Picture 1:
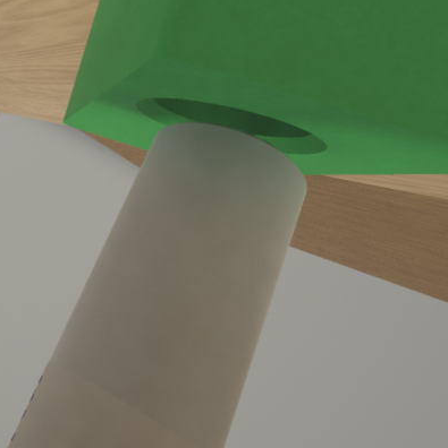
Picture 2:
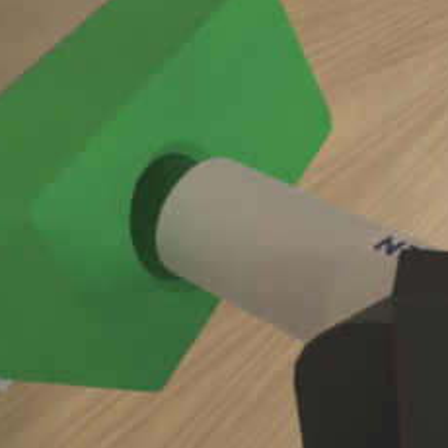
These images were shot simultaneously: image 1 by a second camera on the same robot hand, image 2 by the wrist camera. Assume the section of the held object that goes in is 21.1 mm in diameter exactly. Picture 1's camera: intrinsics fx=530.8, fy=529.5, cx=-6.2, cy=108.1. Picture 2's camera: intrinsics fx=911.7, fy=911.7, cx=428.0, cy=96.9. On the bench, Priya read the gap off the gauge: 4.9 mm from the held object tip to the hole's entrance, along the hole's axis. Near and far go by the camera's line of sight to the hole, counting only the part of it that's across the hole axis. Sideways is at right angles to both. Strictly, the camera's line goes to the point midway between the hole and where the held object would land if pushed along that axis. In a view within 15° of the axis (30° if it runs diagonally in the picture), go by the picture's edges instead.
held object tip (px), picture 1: [227, 161]
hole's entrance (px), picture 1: [224, 127]
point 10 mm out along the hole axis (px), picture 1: [207, 192]
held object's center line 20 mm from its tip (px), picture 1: [177, 285]
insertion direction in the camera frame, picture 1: [0.30, -0.95, 0.12]
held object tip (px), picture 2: [201, 214]
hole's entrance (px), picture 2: [184, 216]
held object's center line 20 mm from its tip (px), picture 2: [288, 256]
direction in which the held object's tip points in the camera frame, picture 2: [-0.82, -0.27, 0.50]
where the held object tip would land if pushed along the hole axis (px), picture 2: [178, 215]
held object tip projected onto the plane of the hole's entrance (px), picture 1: [235, 129]
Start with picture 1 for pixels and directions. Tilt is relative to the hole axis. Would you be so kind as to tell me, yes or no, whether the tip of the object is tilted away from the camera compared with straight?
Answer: Yes
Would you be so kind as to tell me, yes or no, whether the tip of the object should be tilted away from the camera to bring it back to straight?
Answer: No
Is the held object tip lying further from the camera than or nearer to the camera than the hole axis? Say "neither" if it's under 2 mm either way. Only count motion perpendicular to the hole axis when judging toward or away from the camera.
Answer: neither
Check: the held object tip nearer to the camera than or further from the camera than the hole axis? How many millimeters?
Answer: 0 mm
